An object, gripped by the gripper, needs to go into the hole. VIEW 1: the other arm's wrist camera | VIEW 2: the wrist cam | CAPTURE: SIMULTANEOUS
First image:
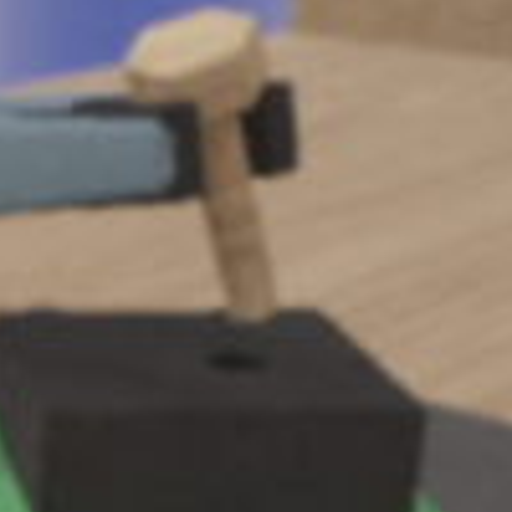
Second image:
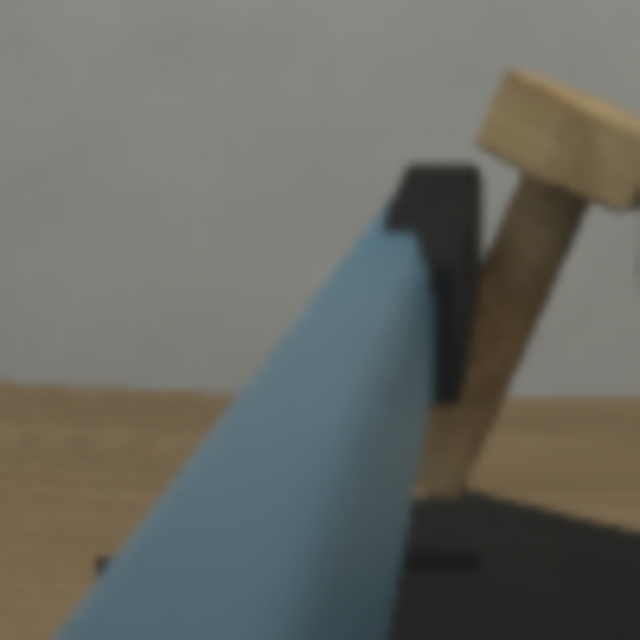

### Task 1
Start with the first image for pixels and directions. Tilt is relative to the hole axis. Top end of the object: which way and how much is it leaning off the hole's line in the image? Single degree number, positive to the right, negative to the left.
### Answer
-16°
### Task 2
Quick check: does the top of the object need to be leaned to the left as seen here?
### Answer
No.
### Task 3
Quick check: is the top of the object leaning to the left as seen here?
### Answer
Yes.
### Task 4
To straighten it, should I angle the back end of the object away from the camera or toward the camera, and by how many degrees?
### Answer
Away from the camera, 18 degrees
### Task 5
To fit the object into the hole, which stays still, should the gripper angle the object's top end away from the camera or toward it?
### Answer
Angle the top end 18 degrees away from the camera.
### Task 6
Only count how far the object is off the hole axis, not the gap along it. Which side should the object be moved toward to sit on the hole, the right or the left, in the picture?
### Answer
left
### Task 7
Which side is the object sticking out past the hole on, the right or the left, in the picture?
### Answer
right
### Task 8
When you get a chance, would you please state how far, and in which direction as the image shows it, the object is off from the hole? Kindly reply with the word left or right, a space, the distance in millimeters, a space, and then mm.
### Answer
right 2 mm
